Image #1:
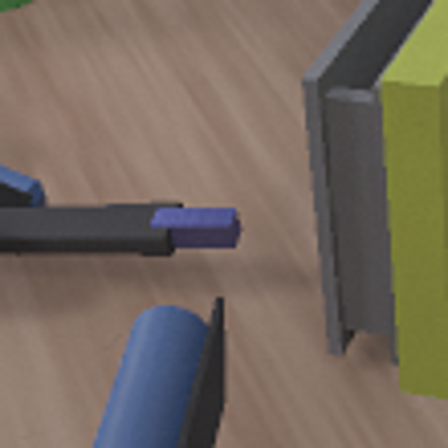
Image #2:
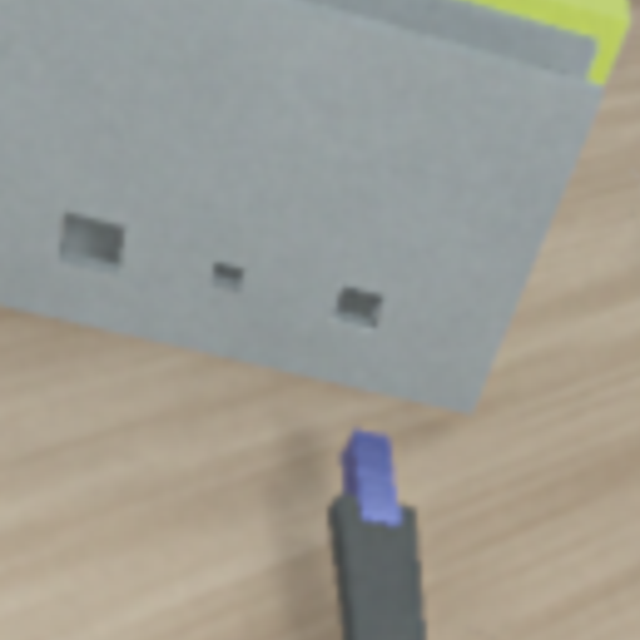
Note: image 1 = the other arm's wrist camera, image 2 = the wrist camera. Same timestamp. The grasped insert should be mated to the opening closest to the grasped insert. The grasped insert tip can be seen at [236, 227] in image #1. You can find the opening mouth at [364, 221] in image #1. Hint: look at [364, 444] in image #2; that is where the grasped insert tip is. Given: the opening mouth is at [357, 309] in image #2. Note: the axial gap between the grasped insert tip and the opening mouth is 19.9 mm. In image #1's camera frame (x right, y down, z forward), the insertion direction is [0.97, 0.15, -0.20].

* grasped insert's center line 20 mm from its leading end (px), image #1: [110, 229]
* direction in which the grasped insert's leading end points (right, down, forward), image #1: [0.99, 0.00, -0.13]
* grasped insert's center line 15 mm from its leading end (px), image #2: [375, 551]
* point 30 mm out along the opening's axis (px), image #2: [344, 486]
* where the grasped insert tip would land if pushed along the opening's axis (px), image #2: [371, 331]
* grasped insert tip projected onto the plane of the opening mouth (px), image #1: [359, 245]
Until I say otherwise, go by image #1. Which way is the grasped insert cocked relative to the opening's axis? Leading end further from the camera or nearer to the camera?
further
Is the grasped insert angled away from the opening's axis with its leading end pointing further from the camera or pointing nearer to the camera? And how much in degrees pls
4.4° further
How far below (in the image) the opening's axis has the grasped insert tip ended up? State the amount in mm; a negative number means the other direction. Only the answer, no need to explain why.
3.6
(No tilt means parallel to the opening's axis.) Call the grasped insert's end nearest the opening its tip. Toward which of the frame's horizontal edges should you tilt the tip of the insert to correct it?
Toward the bottom edge
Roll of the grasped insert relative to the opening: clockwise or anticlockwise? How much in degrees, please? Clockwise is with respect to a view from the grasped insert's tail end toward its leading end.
Can't tell exactly from this view: probably between 21.0° clockwise and 12.0° anticlockwise. A closer look or another angle would help.
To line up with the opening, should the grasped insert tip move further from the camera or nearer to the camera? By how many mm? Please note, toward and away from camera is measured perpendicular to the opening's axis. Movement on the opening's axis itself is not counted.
0.5 mm further
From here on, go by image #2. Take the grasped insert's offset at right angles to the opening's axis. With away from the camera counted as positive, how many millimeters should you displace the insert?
-3.1 mm
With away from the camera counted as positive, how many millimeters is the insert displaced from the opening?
3.1 mm
